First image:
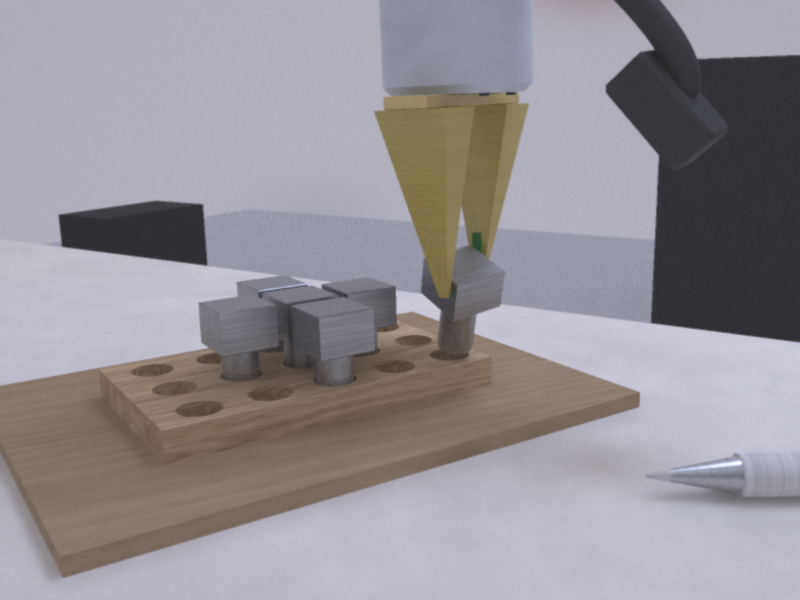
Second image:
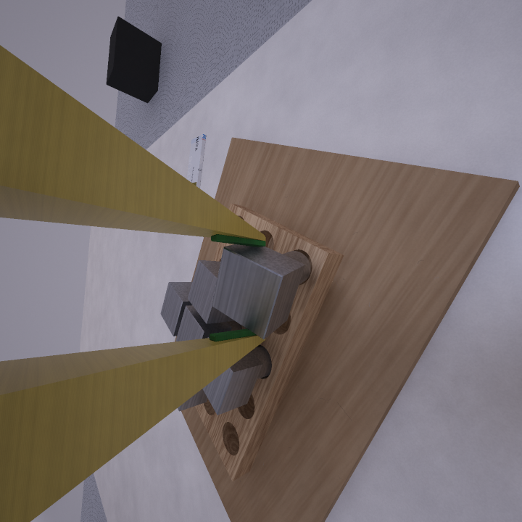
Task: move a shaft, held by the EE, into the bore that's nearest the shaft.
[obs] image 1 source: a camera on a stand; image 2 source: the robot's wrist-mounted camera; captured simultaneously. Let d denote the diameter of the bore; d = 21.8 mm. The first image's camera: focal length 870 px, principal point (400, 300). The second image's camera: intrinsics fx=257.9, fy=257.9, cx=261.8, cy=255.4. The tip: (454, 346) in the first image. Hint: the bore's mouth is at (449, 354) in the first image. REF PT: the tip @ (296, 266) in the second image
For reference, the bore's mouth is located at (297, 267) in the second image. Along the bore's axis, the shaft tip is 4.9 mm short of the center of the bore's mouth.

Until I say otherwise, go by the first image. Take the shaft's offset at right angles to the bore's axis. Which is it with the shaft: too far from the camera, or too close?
Too close to the camera, 1.4 mm.
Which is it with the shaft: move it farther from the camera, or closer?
Move it farther from the camera, 1.4 mm.
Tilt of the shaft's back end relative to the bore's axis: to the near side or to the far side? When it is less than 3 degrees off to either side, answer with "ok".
Near side
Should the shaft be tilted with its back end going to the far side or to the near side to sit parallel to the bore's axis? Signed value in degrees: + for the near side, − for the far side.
-20.1
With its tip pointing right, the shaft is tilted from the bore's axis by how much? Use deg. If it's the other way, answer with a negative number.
-5.6
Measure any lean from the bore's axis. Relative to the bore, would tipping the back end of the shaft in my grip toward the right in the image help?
No
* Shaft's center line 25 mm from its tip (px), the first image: (459, 308)
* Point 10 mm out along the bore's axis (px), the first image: (449, 337)
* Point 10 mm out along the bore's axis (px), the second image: (286, 266)
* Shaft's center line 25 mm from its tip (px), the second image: (275, 276)
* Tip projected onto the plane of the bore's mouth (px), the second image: (301, 267)
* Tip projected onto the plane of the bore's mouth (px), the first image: (454, 355)
